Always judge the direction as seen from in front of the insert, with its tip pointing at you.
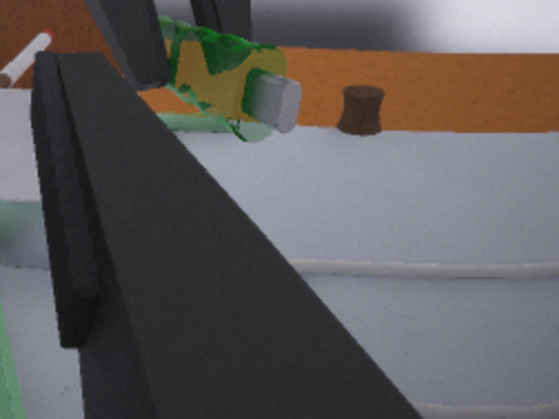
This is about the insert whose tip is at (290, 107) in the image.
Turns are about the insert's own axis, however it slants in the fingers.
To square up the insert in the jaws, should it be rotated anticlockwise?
yes
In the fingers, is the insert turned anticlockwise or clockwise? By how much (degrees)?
clockwise, 19.4°
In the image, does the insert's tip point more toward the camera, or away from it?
toward
